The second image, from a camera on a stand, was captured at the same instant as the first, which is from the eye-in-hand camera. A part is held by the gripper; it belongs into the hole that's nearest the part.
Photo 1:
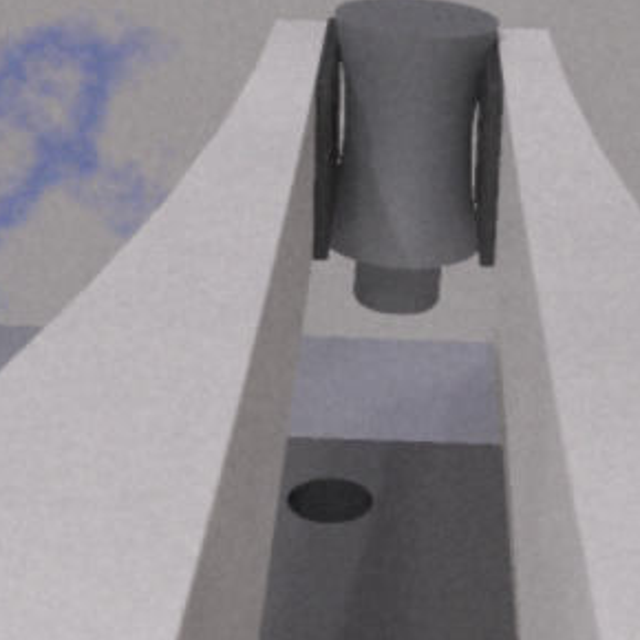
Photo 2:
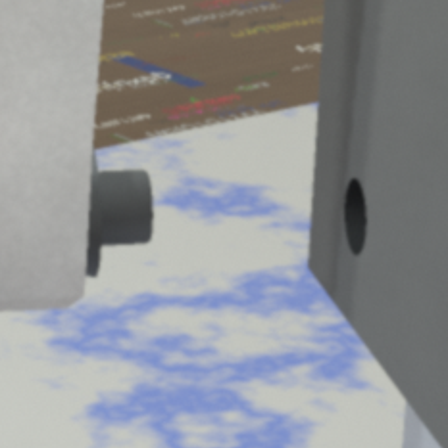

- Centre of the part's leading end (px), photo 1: (395, 298)
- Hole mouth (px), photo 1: (330, 500)
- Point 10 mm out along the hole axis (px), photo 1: (332, 413)
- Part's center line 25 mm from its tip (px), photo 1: (413, 54)
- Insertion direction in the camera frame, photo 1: [-0.03, 0.95, 0.32]
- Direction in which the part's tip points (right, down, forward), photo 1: [-0.07, 0.96, 0.29]
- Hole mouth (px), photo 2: (355, 216)
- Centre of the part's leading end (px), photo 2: (147, 206)
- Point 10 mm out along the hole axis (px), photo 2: (270, 219)
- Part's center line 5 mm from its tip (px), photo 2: (103, 208)
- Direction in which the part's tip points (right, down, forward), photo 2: [0.97, -0.03, 0.22]
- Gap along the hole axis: 22.9 mm
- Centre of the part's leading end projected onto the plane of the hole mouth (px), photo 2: (340, 200)
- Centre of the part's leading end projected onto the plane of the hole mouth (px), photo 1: (388, 501)
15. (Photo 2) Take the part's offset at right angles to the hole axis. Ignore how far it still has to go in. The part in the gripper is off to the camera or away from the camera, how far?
Away from the camera, 5.7 mm.
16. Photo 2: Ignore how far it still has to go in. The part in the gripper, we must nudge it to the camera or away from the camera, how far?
To the camera, 5.7 mm.
